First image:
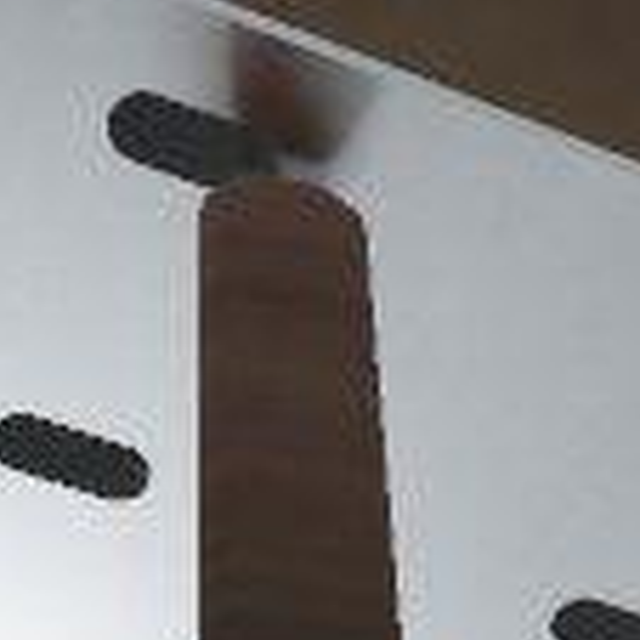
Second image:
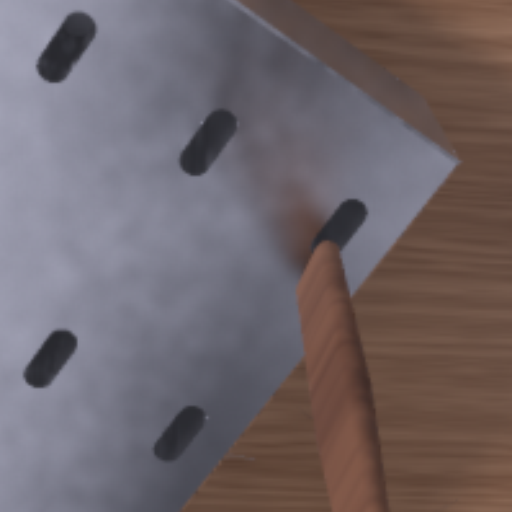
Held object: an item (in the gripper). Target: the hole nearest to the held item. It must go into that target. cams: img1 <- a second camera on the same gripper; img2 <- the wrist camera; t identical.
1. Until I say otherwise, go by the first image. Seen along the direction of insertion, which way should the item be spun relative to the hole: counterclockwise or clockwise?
It should be spun clockwise.
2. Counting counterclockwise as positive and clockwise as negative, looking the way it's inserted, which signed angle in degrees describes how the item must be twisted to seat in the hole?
-11°
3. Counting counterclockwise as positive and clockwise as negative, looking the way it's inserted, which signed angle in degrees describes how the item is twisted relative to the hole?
11°
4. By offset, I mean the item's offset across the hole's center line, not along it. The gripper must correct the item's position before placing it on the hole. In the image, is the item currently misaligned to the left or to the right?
To the right
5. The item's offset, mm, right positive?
6.0 mm
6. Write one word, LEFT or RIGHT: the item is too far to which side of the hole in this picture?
RIGHT
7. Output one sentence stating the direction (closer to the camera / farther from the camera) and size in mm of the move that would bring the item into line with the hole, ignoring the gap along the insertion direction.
Move it 2.9 mm closer to the camera.
